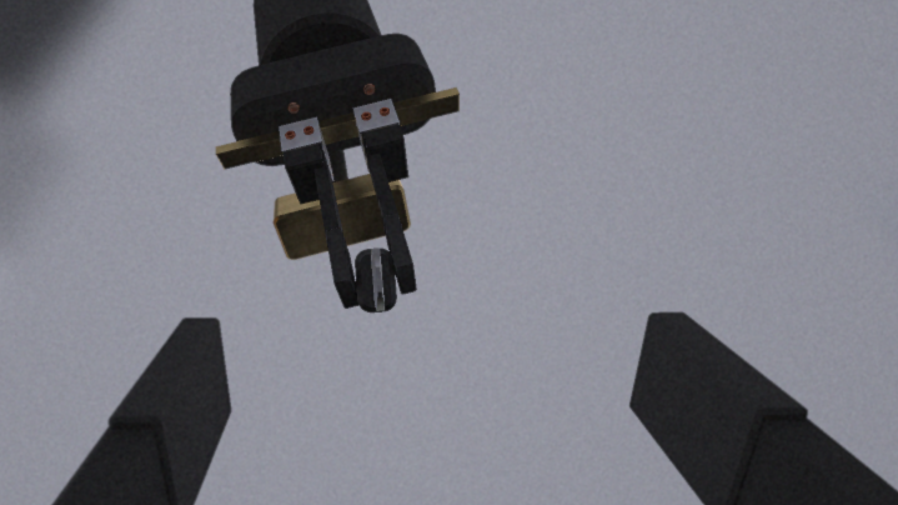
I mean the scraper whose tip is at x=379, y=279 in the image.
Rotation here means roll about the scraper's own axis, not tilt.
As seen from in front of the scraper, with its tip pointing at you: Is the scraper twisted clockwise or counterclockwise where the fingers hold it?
clockwise

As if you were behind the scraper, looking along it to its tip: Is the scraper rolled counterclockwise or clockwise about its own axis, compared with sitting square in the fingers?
counterclockwise

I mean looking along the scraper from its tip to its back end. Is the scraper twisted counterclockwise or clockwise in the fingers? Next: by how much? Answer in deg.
9° clockwise

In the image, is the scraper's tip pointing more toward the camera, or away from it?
toward

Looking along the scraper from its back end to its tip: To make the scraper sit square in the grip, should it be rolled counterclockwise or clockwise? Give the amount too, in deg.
9° clockwise
